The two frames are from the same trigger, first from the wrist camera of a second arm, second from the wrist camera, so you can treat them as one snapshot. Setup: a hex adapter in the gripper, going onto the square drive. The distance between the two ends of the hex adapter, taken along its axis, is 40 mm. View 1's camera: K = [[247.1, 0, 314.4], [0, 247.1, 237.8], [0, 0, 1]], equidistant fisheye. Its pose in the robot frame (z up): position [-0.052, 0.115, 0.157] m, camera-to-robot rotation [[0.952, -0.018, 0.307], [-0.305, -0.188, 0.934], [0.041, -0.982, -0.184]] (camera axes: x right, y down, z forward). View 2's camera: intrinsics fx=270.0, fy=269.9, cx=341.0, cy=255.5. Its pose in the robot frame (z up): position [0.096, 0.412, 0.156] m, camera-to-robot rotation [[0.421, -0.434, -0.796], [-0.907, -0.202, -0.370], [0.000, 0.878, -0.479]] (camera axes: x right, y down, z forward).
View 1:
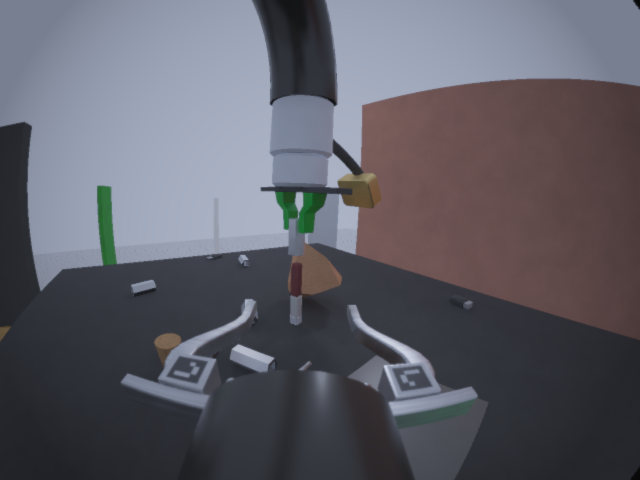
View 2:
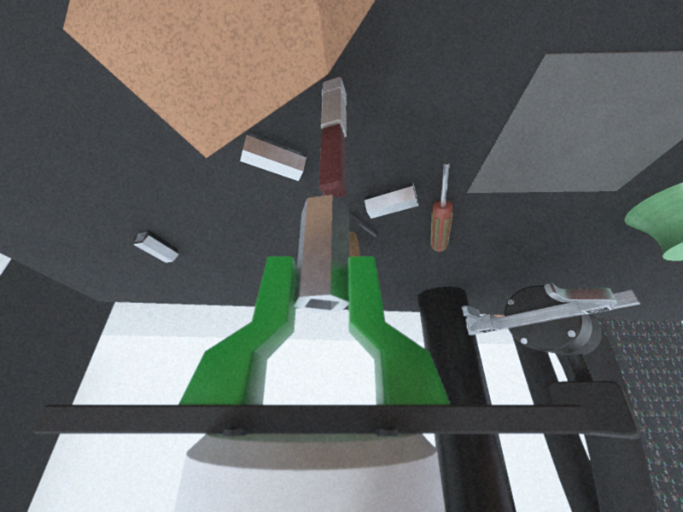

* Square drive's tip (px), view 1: (296, 263)
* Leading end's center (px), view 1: (296, 254)
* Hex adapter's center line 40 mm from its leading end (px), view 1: (297, 219)
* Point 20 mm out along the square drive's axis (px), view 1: (297, 245)
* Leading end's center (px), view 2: (325, 209)
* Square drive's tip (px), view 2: (332, 193)
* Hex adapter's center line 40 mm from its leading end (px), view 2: (321, 303)
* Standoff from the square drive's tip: 10 mm
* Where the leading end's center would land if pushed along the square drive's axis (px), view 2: (325, 191)
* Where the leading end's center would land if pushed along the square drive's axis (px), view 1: (296, 262)

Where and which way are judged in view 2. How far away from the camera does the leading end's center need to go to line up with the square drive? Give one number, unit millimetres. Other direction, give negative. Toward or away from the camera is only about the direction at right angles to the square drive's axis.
1

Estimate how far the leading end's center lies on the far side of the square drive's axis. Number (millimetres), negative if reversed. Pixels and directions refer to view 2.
-1

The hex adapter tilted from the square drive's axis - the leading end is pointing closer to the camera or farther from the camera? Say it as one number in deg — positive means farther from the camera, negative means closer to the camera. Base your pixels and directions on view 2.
0

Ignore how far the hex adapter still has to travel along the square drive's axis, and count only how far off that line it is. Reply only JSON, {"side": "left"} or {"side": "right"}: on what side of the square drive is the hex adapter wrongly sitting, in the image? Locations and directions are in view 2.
{"side": "left"}

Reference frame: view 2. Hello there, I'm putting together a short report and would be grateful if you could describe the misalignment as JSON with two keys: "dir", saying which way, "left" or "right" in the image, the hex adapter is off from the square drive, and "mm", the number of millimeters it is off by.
{"dir": "left", "mm": 3}
